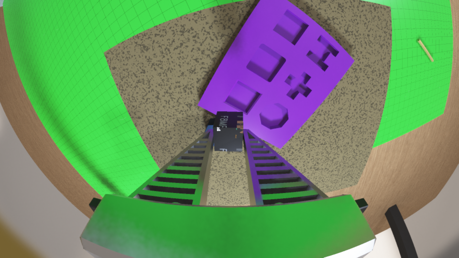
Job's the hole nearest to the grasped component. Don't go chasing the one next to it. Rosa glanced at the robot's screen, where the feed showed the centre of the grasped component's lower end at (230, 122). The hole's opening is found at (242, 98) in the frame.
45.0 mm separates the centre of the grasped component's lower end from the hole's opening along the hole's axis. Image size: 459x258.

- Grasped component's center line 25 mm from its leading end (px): (228, 138)
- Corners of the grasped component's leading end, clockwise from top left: (217, 111), (242, 111), (242, 133), (218, 132)
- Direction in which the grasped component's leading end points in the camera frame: [0.06, -0.53, 0.85]
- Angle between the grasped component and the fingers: 6°
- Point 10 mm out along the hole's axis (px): (242, 101)
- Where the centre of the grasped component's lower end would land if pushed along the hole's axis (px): (232, 102)
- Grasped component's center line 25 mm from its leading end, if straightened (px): (227, 139)

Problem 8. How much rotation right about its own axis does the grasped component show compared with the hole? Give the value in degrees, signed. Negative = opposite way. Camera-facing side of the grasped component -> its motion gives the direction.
-30

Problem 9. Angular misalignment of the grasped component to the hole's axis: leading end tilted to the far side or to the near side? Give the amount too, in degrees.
Far side, 2°

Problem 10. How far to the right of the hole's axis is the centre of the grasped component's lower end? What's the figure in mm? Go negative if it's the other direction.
-11.0

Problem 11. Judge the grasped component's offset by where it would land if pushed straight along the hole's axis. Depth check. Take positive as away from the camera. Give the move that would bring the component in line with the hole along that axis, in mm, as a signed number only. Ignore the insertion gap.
-5.7

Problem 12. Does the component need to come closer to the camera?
Yes.
